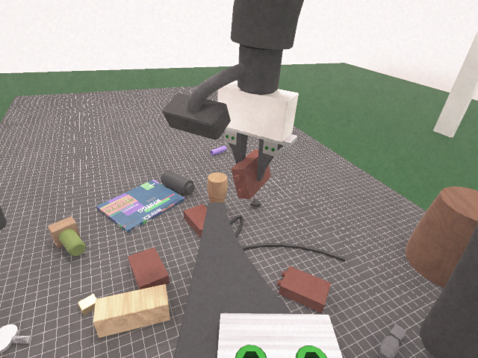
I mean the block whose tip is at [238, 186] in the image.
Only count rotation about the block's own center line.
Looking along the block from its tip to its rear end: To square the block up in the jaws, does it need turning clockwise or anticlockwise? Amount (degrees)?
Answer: clockwise, 17°
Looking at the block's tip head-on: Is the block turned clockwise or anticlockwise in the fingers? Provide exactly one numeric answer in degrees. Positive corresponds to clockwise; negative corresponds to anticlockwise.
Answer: -17
